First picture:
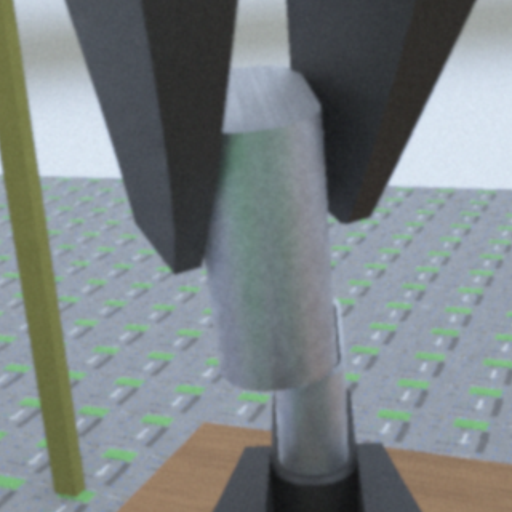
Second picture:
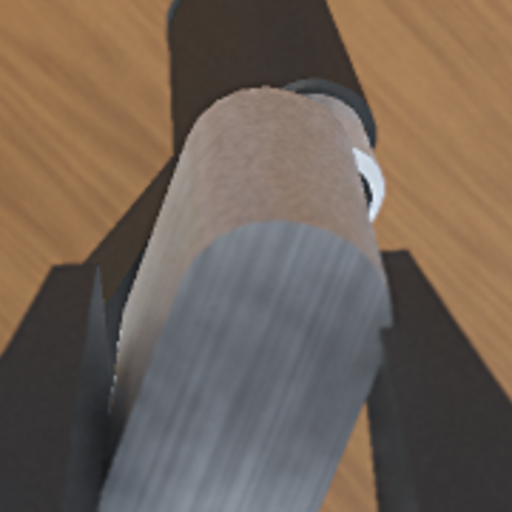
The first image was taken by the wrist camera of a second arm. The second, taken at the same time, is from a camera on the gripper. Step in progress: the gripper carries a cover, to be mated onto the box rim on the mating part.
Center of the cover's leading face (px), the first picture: (271, 332)
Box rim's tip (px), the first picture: (308, 332)
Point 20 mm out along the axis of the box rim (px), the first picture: (302, 186)
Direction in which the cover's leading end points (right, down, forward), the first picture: [0.11, 0.88, 0.46]
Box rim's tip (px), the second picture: (287, 268)
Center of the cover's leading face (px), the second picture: (235, 251)
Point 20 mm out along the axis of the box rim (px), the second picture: (308, 372)
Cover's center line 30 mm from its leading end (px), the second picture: (241, 414)
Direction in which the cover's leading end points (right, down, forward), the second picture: [0.06, -0.27, 0.96]
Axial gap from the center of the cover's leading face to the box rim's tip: 0.5 mm
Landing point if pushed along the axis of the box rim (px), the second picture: (235, 249)
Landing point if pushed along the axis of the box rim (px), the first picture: (271, 335)
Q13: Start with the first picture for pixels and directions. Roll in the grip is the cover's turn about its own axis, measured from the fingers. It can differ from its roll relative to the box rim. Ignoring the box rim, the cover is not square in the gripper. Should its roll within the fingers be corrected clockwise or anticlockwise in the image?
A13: Anticlockwise
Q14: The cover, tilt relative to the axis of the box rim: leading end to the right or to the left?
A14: Right
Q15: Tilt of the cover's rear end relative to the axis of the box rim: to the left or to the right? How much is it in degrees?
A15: Left, 2°
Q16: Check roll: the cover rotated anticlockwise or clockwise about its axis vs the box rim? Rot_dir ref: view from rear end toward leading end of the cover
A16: Anticlockwise
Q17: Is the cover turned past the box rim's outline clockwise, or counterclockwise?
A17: counterclockwise
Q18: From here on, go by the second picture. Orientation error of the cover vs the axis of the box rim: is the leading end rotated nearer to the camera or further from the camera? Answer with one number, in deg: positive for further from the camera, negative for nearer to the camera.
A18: 1
